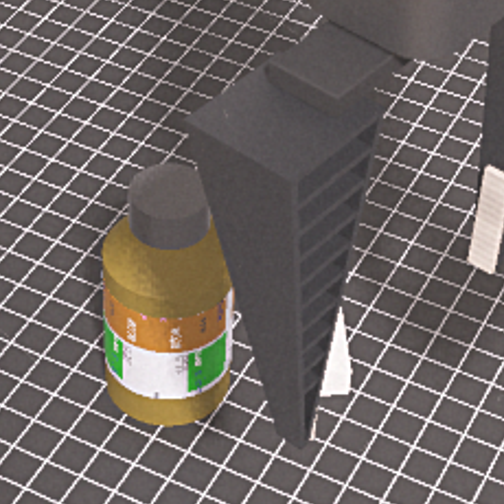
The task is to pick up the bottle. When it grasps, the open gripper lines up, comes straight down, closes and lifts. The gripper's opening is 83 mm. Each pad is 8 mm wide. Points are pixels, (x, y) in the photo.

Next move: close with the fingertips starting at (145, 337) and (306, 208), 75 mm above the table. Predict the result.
The fingers miss it, and close on air.
